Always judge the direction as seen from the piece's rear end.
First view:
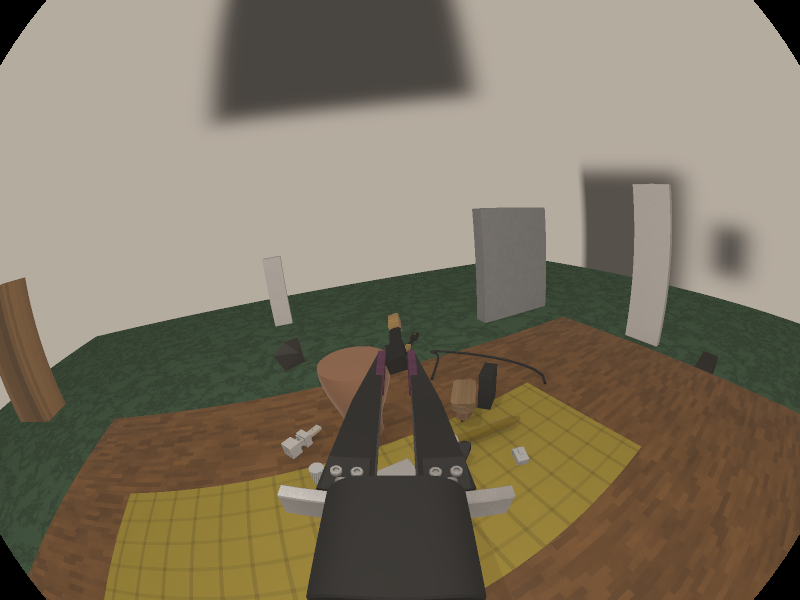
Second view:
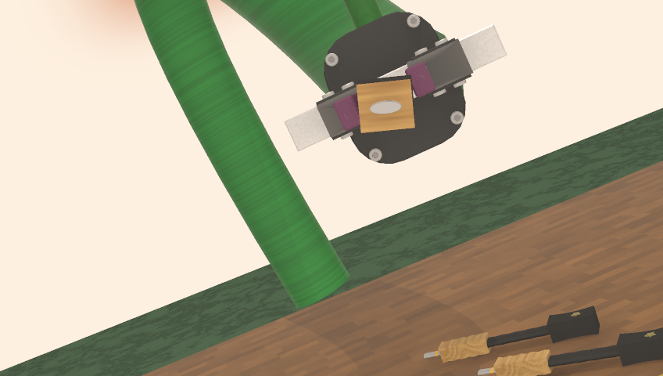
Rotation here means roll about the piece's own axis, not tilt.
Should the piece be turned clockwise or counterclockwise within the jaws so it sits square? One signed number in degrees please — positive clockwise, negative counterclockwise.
19
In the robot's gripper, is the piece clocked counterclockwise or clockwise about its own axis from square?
Counterclockwise
